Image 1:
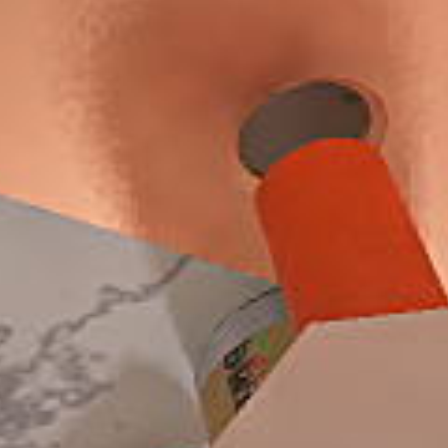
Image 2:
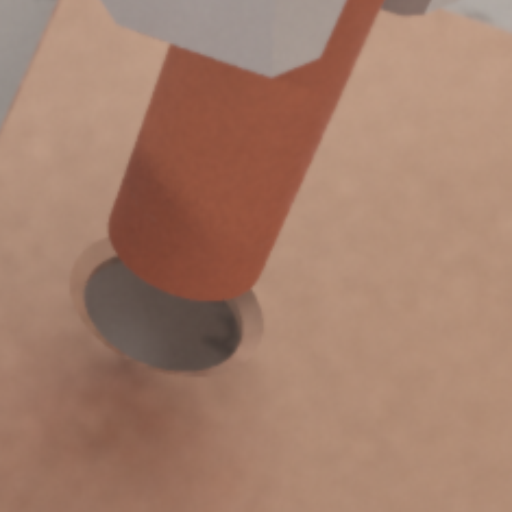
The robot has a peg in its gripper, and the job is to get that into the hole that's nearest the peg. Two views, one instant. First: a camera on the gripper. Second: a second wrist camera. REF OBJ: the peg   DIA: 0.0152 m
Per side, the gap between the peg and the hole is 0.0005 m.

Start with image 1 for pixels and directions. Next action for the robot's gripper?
It's lined up and straight, so slide it straight in.
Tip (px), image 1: (322, 187)
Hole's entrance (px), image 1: (308, 141)
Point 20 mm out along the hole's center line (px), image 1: (361, 275)
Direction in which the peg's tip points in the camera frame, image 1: [-0.36, -0.64, 0.67]
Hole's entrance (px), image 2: (167, 300)
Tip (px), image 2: (186, 243)
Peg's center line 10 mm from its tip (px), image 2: (218, 161)
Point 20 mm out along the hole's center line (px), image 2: (232, 139)
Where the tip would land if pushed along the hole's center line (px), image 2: (164, 297)
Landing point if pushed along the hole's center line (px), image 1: (304, 143)
